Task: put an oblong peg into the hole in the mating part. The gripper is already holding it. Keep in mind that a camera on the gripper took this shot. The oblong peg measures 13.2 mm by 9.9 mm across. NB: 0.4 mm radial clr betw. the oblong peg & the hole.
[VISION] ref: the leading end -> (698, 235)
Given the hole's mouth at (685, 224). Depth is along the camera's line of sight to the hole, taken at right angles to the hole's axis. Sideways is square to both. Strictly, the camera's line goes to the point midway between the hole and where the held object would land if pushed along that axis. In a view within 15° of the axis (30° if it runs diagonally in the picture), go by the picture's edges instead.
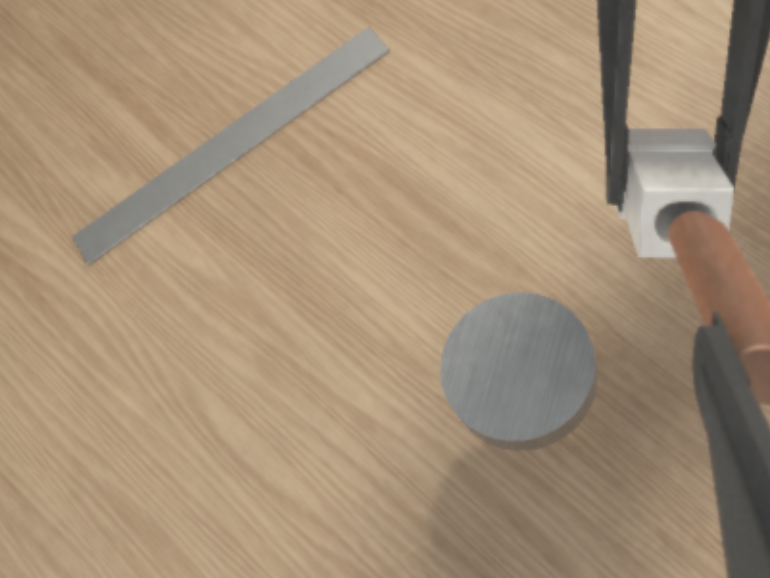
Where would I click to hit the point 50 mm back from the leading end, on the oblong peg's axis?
(758, 356)
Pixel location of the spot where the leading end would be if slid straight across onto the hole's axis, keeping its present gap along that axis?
(702, 261)
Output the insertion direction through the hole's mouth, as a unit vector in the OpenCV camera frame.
[0.04, -0.42, 0.91]
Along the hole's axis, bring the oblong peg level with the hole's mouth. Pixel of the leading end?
(682, 200)
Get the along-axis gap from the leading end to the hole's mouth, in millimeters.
21.9 mm
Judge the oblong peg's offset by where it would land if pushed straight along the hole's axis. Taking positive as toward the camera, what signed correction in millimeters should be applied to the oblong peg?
-5.9 mm
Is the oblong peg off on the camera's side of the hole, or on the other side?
the camera's side
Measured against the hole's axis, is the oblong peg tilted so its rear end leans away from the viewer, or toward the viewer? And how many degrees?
away, 2 degrees
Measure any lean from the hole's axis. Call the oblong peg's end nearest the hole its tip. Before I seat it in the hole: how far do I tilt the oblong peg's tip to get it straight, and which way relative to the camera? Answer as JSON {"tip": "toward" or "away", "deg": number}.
{"tip": "away", "deg": 2}
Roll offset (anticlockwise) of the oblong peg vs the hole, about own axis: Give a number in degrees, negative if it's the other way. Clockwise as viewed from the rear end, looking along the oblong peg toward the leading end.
-25
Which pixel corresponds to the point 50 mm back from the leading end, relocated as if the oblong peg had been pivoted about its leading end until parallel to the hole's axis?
(751, 348)
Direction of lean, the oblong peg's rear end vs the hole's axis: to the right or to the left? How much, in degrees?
right, 1 degree
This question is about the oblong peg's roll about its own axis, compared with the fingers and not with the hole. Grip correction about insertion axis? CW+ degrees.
-25°
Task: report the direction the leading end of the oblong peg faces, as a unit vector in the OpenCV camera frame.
[0.02, -0.45, 0.89]
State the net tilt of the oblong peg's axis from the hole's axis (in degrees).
2 degrees
